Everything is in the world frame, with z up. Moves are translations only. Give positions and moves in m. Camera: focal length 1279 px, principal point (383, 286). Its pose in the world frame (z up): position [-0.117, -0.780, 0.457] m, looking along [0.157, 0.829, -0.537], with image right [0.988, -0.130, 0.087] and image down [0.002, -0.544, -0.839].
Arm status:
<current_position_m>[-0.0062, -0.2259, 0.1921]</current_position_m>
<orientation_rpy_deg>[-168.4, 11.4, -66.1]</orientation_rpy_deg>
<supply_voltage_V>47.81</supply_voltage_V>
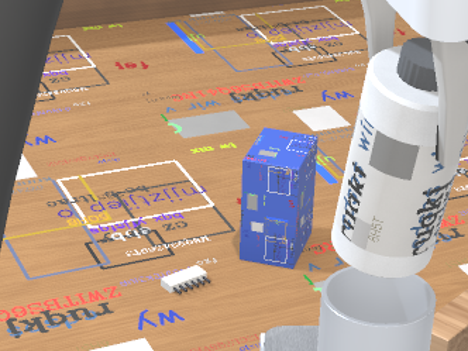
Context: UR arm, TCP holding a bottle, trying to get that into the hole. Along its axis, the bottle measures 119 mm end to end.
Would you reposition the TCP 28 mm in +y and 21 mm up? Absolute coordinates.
[-0.0062, -0.1979, 0.2131]
